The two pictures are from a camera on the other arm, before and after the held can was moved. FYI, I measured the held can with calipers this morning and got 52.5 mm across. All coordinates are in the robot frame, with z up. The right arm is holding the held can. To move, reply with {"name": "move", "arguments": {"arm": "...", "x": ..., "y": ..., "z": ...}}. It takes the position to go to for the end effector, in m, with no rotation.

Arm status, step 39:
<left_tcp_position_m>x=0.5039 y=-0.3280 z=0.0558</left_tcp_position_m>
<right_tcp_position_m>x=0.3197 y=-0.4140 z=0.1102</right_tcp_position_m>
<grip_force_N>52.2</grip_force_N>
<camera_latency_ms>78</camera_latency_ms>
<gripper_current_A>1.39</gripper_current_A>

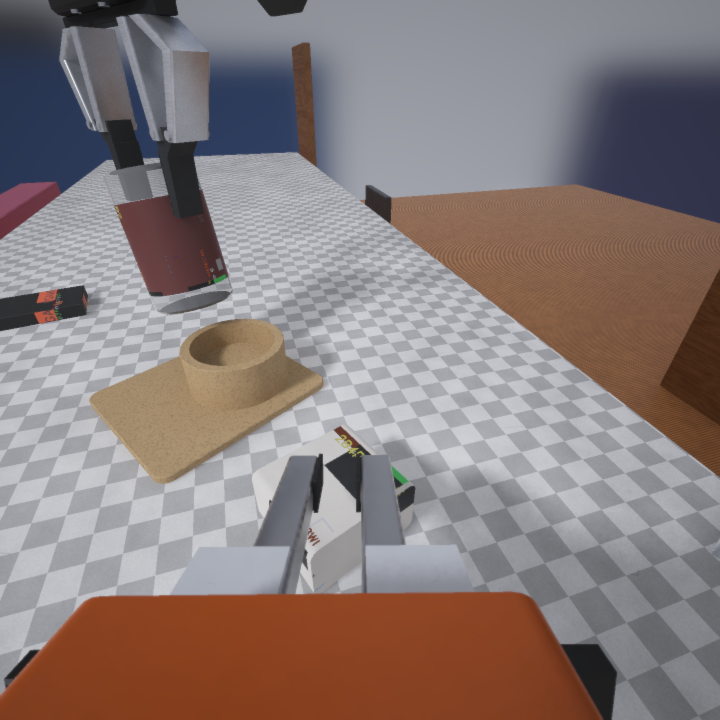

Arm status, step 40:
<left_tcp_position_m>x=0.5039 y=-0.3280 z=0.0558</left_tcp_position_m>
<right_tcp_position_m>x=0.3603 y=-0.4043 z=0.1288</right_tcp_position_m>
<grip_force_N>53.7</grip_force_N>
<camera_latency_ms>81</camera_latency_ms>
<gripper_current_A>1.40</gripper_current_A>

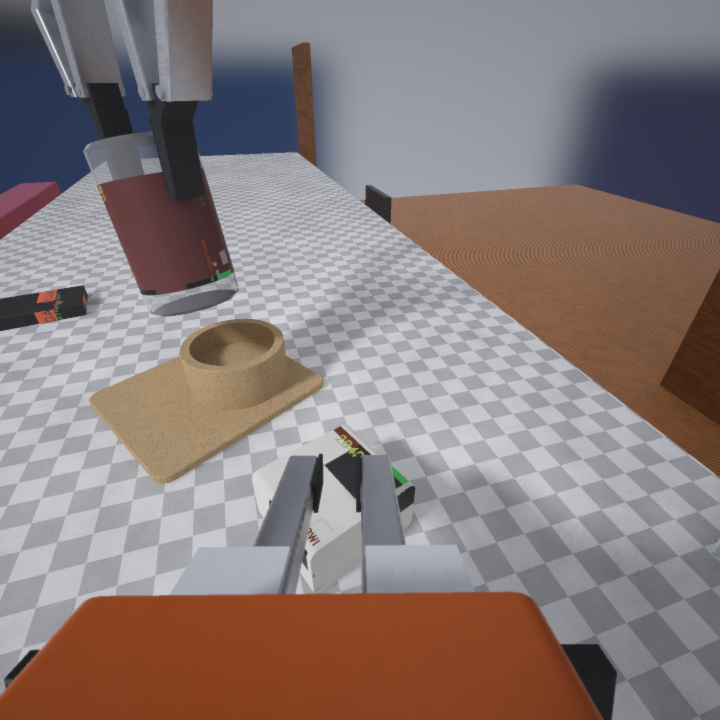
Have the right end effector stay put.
{"name": "move", "arguments": {"arm": "right", "x": 0.3603, "y": -0.4043, "z": 0.1288}}
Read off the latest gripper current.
1.40 A
